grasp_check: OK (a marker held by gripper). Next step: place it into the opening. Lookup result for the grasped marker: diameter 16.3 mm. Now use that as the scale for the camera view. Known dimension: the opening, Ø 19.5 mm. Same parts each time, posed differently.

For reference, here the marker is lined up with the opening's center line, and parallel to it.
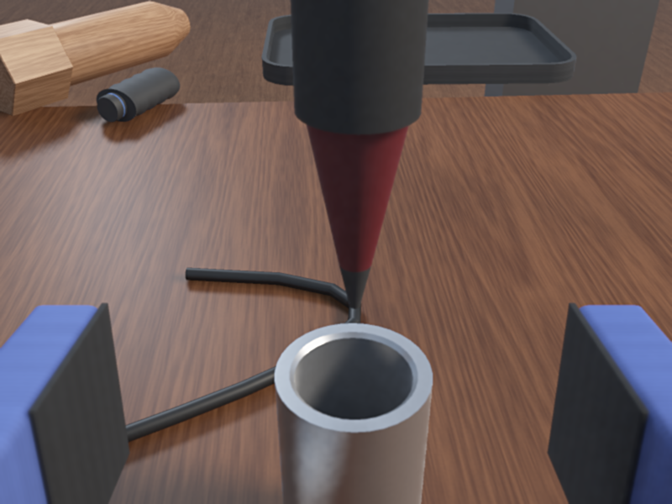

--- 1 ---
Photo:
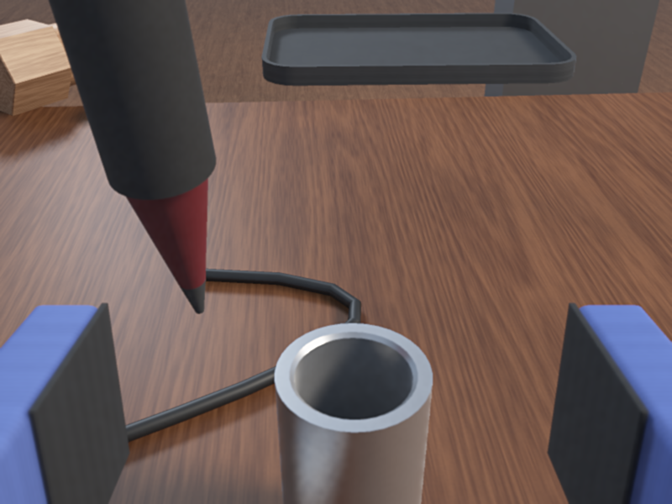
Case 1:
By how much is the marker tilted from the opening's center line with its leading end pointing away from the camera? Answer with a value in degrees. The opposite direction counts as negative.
9
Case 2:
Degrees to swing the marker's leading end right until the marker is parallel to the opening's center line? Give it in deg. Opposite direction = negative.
-4
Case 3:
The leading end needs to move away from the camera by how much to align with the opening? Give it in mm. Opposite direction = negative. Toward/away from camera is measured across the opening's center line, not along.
-18.3
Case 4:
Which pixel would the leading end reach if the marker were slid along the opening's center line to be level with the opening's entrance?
(200, 315)
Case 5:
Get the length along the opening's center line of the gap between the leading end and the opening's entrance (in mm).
1.1 mm

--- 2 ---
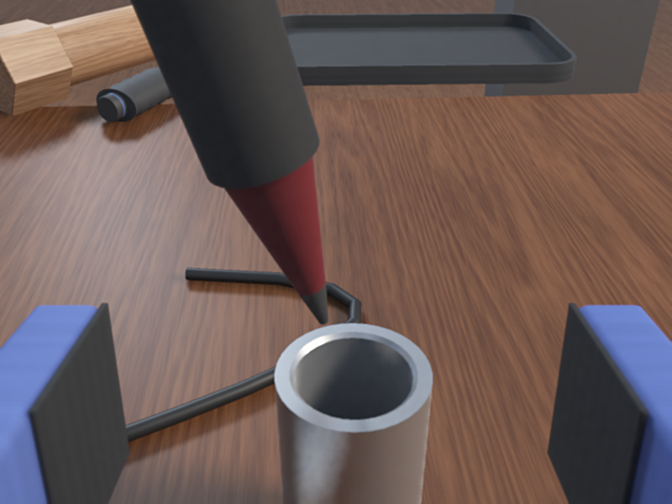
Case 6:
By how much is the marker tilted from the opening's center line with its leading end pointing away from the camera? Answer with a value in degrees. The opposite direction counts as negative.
4
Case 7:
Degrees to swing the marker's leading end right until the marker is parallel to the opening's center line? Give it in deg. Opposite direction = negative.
-15
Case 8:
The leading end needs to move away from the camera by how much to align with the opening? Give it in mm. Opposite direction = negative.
-4.3
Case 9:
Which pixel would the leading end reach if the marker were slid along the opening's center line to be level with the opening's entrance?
(324, 355)
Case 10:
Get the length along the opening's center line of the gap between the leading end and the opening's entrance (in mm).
7.2 mm

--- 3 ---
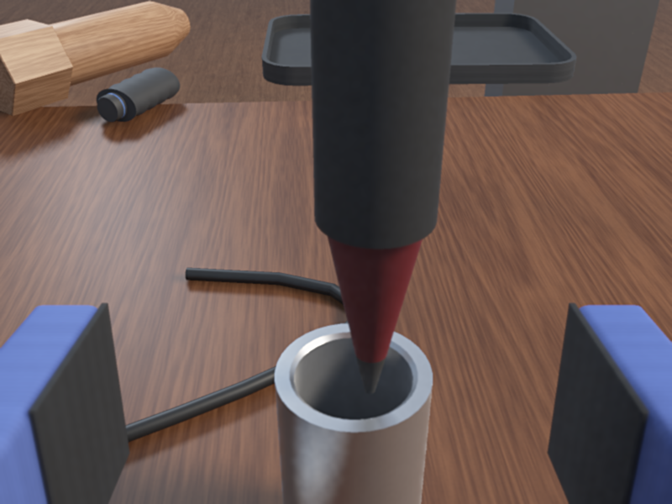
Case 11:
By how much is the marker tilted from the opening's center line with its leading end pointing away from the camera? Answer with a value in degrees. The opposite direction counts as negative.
0
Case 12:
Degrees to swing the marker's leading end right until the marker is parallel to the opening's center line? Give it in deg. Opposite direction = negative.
0
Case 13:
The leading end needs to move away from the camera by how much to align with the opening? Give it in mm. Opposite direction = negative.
4.3
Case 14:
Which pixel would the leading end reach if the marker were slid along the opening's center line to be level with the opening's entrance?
(369, 391)
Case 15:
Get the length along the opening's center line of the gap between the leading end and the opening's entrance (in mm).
0.3 mm

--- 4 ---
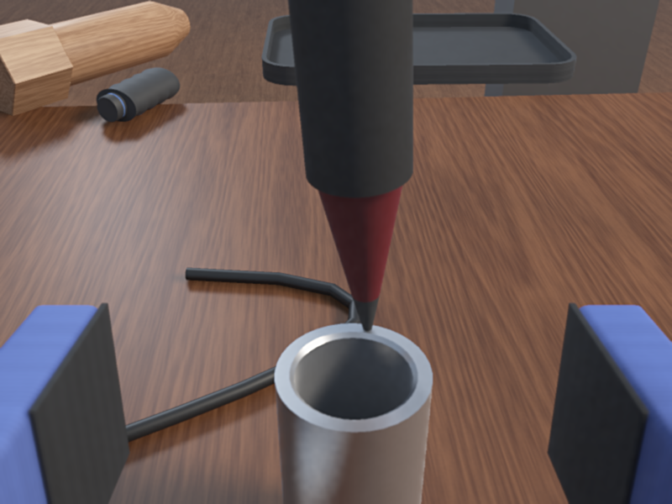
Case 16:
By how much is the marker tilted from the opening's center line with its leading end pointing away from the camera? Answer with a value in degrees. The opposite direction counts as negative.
2
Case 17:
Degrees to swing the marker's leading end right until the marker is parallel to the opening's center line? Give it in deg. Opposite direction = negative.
-4
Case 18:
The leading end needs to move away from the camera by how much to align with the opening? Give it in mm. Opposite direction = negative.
-11.3
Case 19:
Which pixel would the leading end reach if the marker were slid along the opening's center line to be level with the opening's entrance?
(367, 329)
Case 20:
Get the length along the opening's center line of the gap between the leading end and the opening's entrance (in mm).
0.2 mm

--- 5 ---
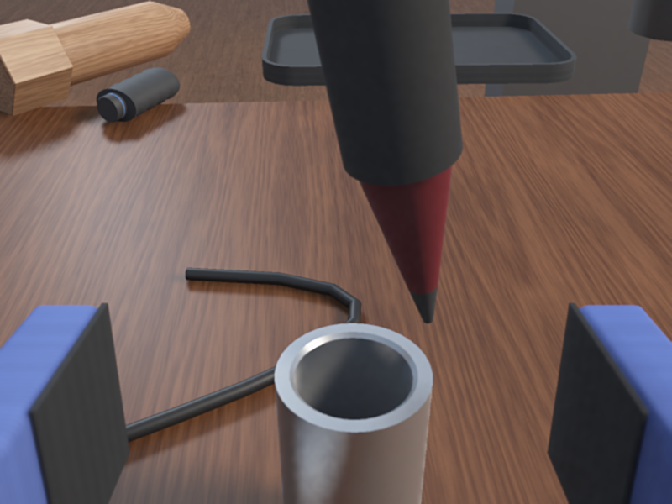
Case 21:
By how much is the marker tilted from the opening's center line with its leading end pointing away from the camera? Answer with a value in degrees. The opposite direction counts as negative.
6
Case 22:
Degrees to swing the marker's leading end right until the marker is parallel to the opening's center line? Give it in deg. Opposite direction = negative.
-10
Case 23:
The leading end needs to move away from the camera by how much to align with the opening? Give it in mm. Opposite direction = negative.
-4.9
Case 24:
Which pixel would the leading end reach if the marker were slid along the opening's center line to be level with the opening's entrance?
(424, 357)
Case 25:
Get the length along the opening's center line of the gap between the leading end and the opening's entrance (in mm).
7.8 mm

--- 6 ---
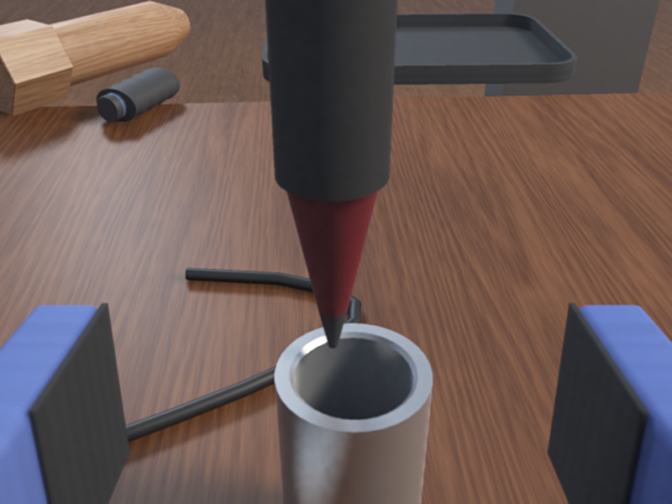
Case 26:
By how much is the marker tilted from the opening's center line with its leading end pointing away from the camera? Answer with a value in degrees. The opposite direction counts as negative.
0
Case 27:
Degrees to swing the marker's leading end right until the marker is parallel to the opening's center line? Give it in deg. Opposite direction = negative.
0
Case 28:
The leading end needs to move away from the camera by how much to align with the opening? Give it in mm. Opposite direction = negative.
-3.7
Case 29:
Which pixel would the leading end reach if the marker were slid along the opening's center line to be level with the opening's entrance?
(333, 357)
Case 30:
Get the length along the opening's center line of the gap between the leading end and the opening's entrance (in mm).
2.6 mm

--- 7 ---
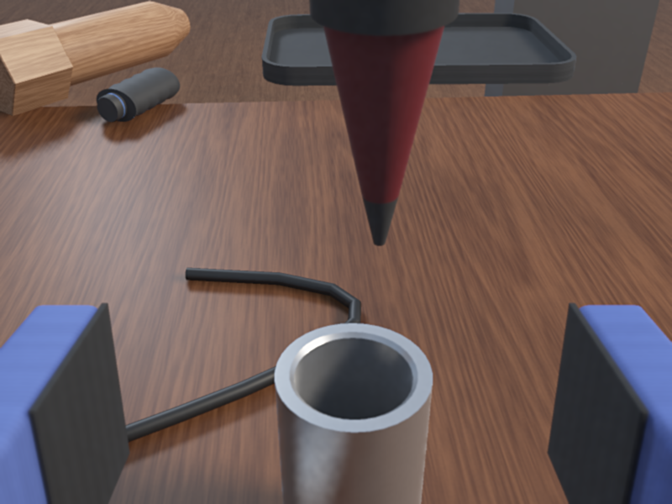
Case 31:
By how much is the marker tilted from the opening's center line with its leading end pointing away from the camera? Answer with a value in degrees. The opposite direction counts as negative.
4
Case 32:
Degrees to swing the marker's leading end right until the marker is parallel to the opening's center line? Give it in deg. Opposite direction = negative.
-1
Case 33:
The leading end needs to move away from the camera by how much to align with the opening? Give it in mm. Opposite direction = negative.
4.1
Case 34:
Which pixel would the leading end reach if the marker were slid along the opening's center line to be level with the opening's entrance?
(373, 391)
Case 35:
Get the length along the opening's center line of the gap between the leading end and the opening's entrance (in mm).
27.5 mm
